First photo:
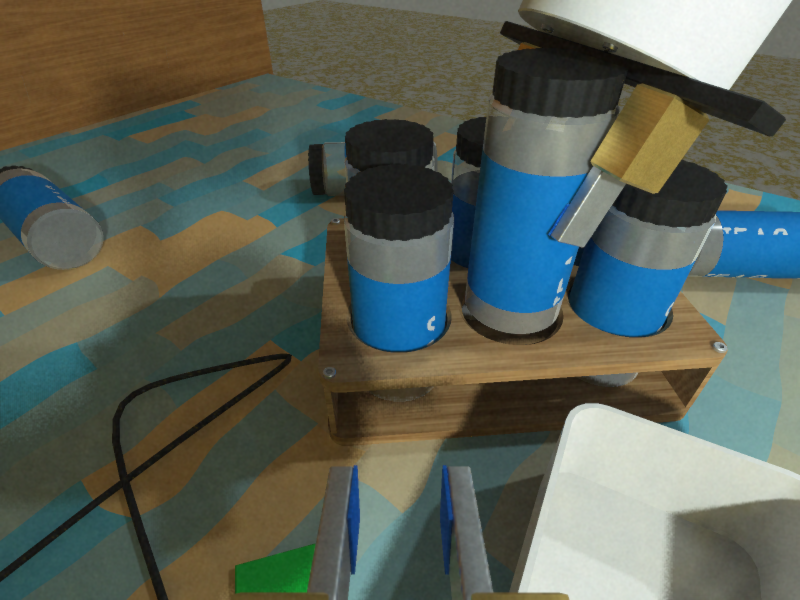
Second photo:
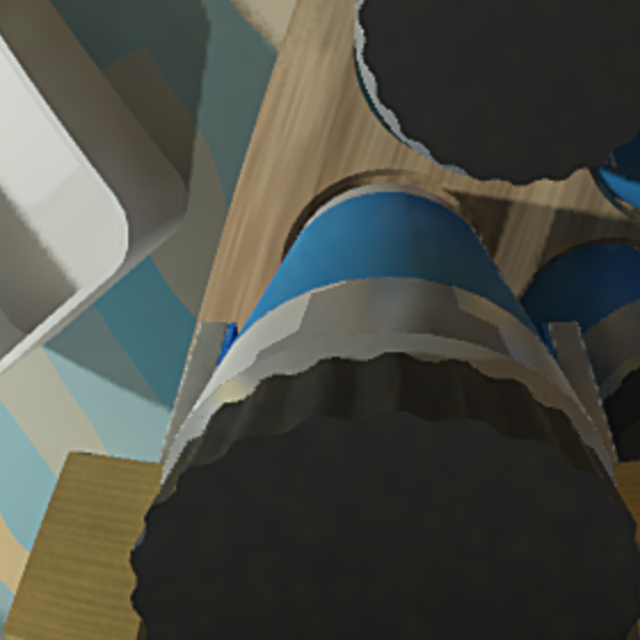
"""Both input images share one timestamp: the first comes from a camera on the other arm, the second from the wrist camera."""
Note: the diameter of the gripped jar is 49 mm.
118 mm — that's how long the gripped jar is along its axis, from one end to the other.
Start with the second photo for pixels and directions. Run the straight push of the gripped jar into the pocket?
Yes. It's lined up and straight, so guide it straight in.
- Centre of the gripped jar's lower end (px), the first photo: (510, 304)
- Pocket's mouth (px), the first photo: (510, 307)
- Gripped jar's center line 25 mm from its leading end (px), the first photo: (518, 266)
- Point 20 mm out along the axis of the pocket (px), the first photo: (516, 278)
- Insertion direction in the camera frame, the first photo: [0.00, 0.76, 0.65]
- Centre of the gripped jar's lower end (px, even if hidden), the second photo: (388, 279)
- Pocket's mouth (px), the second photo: (389, 277)
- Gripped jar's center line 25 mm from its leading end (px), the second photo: (388, 311)
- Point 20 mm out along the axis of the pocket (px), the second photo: (389, 301)
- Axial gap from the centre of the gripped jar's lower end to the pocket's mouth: 3 mm
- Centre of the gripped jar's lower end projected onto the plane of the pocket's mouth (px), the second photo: (388, 276)
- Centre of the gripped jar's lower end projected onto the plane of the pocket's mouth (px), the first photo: (509, 308)
